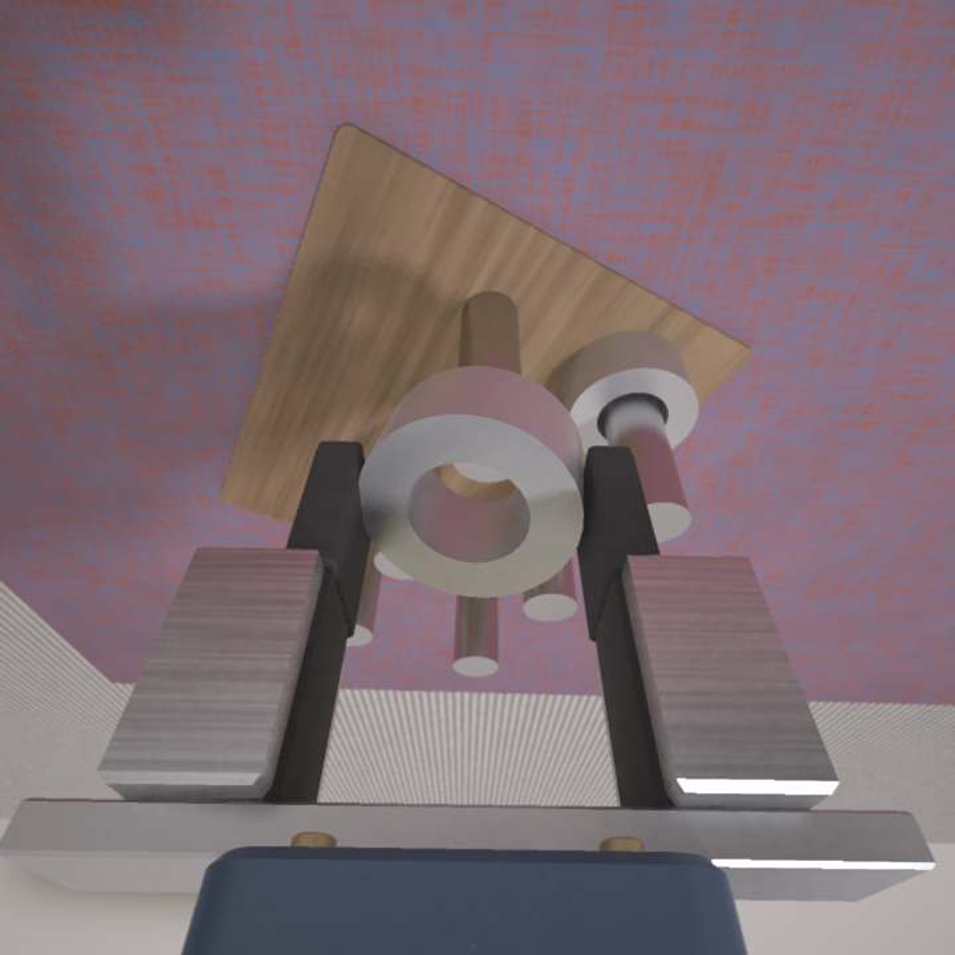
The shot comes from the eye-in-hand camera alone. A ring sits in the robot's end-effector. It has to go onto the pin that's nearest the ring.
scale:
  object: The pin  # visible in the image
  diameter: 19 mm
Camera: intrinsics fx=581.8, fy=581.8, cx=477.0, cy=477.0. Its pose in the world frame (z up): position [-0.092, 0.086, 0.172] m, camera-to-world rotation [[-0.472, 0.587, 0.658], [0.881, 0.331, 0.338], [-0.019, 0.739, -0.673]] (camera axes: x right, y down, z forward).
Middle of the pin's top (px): x=488, y=457
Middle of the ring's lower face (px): x=483, y=457
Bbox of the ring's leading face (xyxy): [387, 365, 583, 534]
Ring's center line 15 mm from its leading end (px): x=472, y=497
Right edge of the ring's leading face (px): x=583, y=466
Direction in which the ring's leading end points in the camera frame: [0.15, -0.56, 0.82]
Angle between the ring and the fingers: 13°
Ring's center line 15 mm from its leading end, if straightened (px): x=482, y=511
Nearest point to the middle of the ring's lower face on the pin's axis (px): x=488, y=503
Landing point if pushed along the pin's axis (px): x=484, y=411
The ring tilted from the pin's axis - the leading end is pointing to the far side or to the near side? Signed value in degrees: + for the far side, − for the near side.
13
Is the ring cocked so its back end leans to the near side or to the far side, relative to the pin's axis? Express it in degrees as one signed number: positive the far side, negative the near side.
-13
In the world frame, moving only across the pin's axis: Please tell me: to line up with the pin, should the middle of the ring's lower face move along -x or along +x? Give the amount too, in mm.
13.1 mm +x
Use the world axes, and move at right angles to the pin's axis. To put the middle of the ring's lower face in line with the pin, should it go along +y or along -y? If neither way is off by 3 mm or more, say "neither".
+y
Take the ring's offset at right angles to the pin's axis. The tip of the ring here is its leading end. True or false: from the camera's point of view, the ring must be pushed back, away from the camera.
True
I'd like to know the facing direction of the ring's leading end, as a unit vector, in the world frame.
[0.14, 0.23, -0.96]
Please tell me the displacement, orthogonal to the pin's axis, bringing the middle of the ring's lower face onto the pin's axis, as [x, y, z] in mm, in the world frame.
[13.1, 8.5, 0.0]
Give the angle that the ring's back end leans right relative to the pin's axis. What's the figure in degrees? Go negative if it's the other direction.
-8
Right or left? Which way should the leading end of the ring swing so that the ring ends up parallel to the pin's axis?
Left
